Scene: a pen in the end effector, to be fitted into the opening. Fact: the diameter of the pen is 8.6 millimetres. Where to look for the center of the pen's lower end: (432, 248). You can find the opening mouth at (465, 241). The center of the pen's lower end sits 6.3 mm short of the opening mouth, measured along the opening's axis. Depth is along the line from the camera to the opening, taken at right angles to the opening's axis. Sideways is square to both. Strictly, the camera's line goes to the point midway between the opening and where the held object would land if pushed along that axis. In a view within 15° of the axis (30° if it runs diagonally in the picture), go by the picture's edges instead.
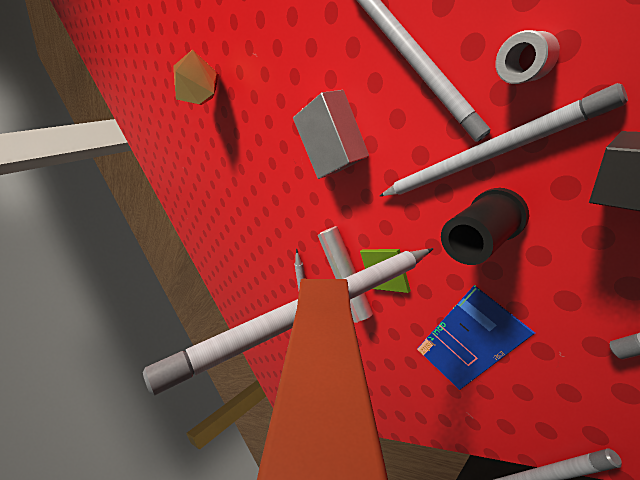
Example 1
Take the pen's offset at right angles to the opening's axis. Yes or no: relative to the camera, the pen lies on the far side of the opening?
Yes
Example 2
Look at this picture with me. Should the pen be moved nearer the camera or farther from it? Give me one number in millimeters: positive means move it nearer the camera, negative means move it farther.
+11.6 mm
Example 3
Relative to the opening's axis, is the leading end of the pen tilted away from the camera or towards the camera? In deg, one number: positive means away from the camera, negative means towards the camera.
-6
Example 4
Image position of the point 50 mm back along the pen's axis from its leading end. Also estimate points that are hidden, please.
(349, 287)
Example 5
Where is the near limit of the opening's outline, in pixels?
(478, 231)
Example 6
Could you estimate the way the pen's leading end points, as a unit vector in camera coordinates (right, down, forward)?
[0.83, -0.30, 0.48]
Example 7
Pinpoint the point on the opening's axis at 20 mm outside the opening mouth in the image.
(444, 258)
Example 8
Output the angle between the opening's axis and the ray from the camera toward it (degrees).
33°
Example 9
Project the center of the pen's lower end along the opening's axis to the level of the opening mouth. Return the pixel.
(439, 243)
